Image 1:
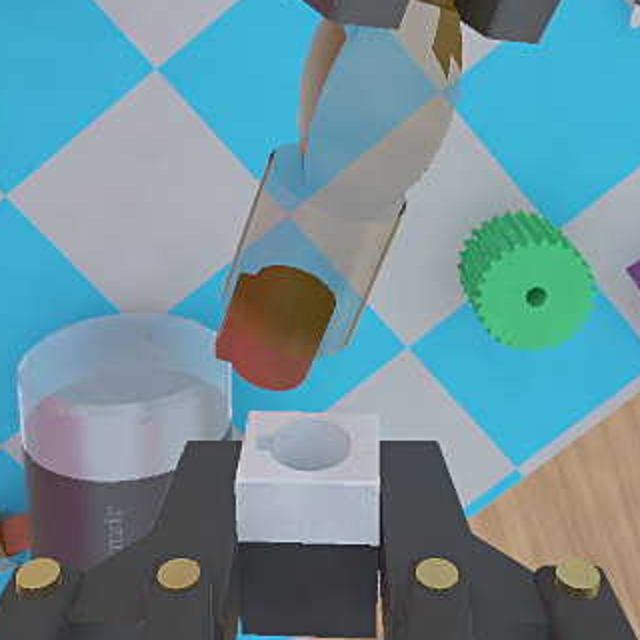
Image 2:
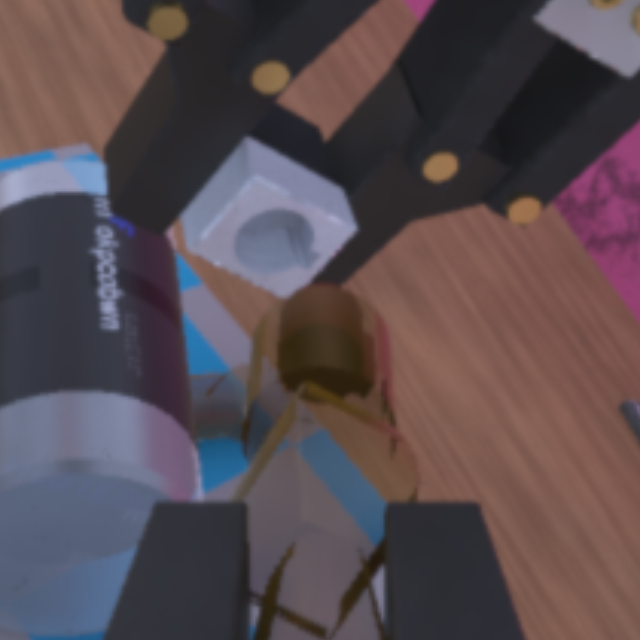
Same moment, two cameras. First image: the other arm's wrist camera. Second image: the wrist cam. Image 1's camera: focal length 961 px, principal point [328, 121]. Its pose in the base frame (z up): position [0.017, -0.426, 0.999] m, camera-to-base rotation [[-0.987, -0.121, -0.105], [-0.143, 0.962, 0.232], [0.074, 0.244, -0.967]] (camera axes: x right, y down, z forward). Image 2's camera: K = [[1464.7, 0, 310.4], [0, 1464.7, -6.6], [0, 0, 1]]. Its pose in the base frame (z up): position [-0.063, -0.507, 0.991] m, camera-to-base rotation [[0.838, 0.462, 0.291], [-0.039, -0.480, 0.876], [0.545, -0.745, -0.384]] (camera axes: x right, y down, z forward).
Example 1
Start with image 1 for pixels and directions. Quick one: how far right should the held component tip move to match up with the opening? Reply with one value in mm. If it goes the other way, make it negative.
5.2
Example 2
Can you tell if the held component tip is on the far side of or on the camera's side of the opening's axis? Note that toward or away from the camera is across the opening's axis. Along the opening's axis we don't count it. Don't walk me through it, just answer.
Far side
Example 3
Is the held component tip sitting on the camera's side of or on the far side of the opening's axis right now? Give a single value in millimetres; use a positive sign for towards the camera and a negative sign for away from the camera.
-0.9
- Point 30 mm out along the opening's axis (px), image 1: [308, 224]
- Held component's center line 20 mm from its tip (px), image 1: [319, 227]
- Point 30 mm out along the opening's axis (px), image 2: [324, 415]
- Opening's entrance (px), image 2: [274, 241]
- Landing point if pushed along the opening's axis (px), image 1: [269, 440]
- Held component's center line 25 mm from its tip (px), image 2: [319, 430]
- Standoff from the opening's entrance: 11.1 mm
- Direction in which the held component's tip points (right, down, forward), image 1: [-0.32, 0.87, 0.37]
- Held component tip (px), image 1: [267, 363]
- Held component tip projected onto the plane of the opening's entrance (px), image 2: [303, 260]
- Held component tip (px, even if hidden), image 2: [321, 318]
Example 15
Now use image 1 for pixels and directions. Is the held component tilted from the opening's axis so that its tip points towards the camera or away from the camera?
Away
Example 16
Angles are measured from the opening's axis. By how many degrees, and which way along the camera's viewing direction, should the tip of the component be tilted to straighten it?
6° toward the camera
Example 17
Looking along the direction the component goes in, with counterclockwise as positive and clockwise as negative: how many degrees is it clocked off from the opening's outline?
8°
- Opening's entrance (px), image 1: [310, 443]
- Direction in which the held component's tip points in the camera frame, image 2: [0.02, -0.26, 0.97]
